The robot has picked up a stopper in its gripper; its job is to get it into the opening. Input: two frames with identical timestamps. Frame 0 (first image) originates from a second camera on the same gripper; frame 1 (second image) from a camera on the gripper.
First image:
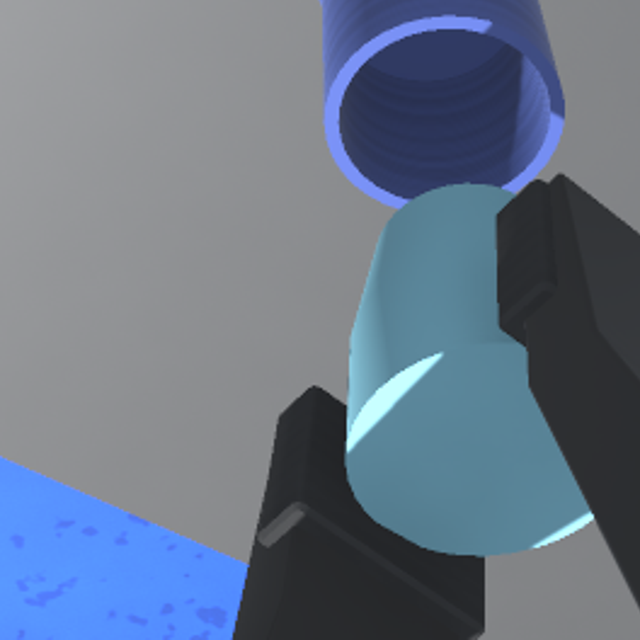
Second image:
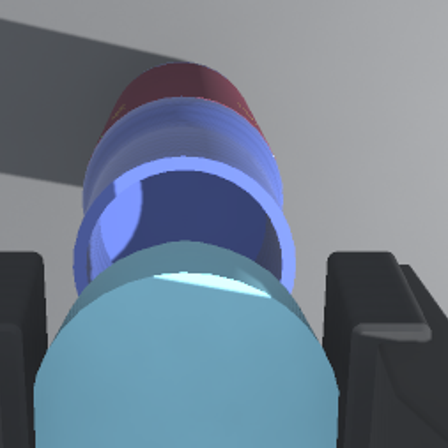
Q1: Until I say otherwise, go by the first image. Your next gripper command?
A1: It's lined up and straight, so push it straight in.
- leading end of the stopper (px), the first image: [464, 255]
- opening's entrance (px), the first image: [445, 119]
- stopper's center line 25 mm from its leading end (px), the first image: [489, 429]
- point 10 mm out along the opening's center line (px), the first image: [451, 168]
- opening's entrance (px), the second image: [184, 266]
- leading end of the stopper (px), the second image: [185, 324]
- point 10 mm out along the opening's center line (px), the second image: [184, 286]
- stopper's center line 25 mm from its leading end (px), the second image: [185, 409]
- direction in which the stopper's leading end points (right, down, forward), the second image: [0.01, -0.27, 0.96]
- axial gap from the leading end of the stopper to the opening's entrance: 25.5 mm
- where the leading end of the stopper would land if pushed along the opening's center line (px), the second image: [184, 266]
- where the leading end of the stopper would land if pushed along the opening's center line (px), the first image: [445, 118]
